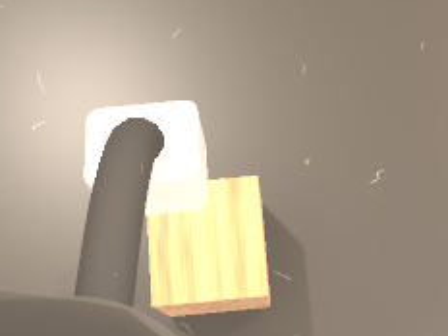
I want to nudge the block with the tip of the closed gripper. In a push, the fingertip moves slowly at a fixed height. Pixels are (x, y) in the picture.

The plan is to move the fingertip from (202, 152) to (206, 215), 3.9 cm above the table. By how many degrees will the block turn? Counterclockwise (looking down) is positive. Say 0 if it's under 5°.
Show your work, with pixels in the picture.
In the picture, it goes mostly down.
The center of mass is at (211, 249). Projected to the push's height, it's at (208, 244).
The push's line passes through the center of mass.
Pushing down, through the center of mass, slides it with almost no turn.
Answer: 0
